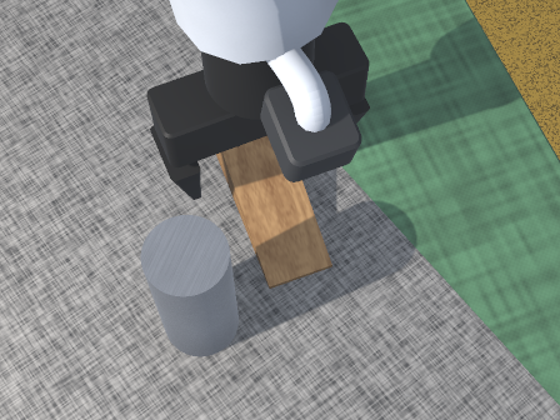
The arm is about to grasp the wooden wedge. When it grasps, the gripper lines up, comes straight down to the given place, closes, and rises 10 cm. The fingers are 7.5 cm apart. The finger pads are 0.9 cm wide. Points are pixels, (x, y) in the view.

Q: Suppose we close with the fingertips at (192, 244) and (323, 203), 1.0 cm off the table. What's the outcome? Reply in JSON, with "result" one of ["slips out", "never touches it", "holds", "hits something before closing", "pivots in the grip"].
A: {"result": "holds"}
